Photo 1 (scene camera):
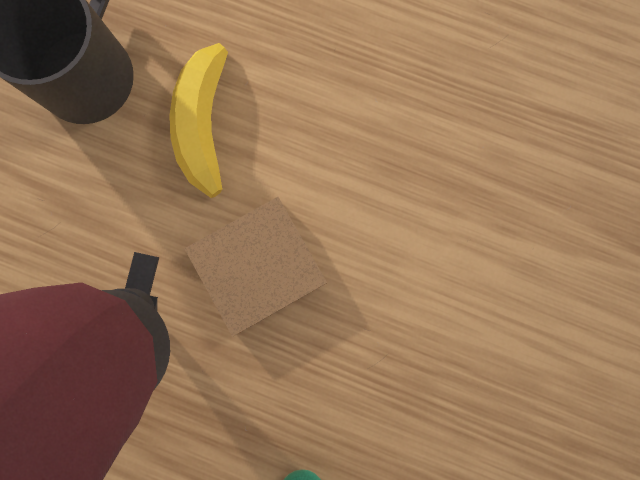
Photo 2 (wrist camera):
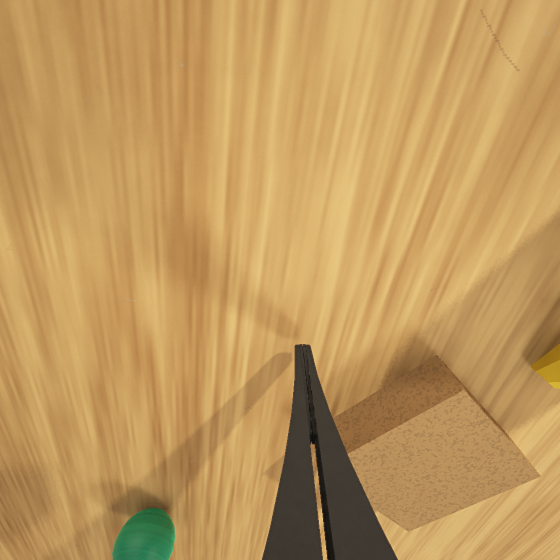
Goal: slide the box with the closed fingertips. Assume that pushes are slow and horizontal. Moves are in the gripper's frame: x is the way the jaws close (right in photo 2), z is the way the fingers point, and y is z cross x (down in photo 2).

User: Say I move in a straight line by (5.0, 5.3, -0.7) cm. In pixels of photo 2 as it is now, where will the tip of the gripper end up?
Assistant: (393, 425)

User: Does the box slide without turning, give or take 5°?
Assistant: Yes
